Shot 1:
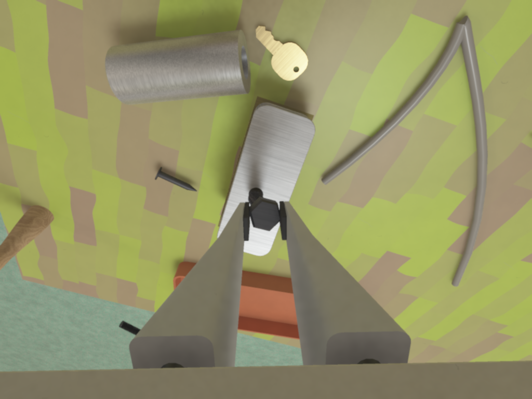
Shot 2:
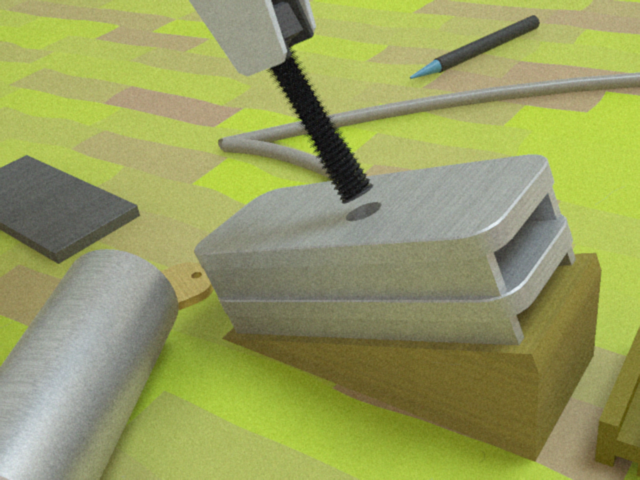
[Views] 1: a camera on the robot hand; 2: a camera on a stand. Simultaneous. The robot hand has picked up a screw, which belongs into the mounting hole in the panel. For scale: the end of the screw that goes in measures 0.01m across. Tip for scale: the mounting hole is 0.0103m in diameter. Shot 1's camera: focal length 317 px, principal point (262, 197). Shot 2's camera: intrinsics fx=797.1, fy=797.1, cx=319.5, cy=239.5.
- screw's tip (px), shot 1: (255, 198)
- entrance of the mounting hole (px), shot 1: (255, 194)
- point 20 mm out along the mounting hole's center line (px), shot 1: (255, 205)
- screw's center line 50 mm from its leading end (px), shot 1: (265, 214)
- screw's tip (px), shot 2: (358, 195)
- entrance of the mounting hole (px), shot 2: (363, 211)
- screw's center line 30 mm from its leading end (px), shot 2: (301, 96)
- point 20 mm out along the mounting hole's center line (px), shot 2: (335, 145)
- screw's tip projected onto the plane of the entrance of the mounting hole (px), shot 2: (365, 211)
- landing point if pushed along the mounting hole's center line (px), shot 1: (255, 195)
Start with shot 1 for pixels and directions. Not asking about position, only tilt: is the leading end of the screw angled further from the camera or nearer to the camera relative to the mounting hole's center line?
further
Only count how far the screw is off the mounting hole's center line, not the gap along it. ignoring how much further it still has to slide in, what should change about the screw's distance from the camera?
make it closer
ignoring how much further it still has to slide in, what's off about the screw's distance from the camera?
it's too far
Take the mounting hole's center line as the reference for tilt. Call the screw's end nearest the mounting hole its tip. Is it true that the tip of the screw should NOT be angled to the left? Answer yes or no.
yes
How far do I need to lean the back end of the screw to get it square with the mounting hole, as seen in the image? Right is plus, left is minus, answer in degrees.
-7°
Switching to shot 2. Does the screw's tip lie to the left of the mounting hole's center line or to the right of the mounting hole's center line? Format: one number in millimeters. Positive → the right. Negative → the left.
0.4
